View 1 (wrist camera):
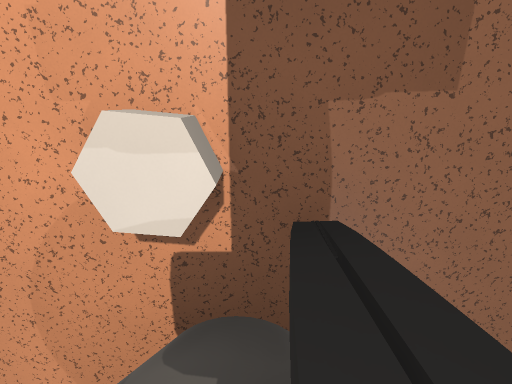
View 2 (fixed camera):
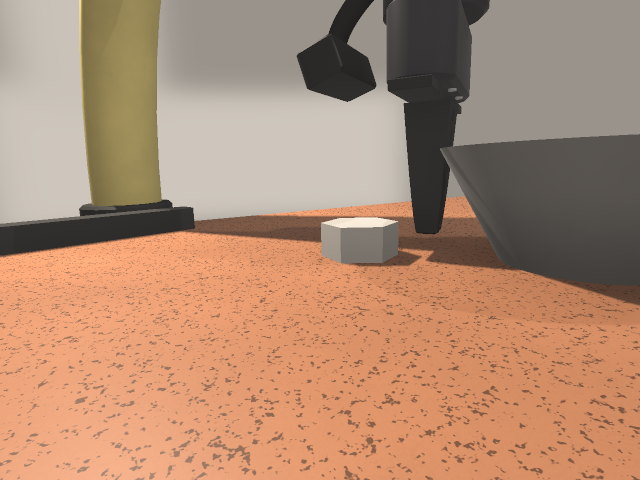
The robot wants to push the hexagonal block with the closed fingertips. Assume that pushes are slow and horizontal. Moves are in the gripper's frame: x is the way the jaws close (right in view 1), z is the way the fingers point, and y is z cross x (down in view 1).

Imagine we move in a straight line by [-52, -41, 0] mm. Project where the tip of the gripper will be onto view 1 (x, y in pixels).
[175, 137]

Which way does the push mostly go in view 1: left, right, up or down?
left

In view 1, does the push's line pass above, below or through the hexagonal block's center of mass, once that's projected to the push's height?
Above it

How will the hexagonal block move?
It slides, and turns counterclockwise by about 45° (seen from above).

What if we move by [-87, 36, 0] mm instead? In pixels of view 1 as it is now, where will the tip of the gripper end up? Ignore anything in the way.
[118, 311]
